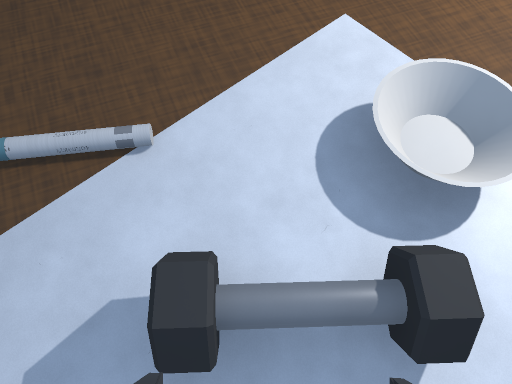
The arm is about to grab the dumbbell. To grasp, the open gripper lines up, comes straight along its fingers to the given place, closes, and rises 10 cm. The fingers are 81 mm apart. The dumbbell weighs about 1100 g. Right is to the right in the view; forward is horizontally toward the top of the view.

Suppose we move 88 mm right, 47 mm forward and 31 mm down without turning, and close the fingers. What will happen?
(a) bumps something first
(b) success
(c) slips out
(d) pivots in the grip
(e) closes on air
e
